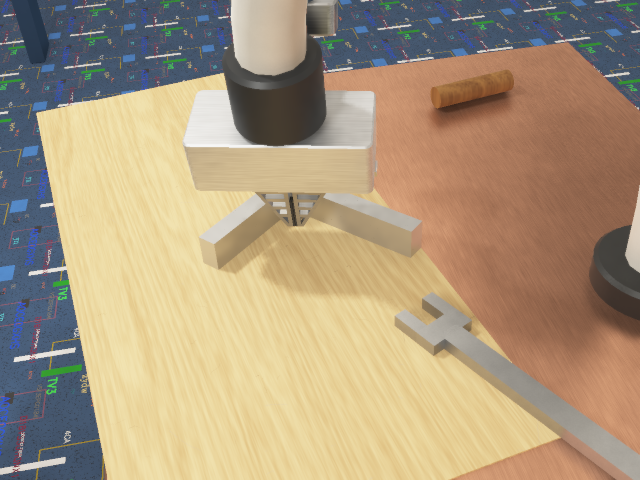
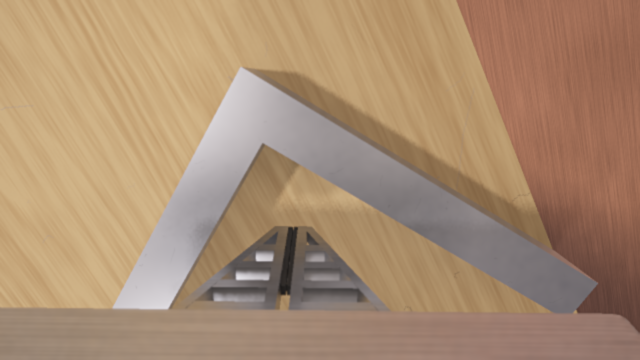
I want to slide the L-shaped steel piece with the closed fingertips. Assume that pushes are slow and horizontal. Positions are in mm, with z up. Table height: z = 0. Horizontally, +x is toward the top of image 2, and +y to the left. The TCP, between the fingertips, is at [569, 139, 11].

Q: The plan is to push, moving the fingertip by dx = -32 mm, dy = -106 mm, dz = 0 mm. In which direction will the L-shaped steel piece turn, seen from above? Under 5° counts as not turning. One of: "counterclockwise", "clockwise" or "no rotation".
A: no rotation

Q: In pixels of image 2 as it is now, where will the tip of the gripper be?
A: [578, 311]
